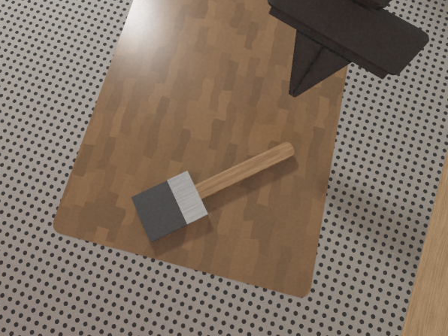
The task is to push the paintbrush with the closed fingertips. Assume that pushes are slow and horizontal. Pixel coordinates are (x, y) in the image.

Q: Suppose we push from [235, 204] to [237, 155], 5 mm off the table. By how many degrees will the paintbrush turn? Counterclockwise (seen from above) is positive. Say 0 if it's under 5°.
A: 22
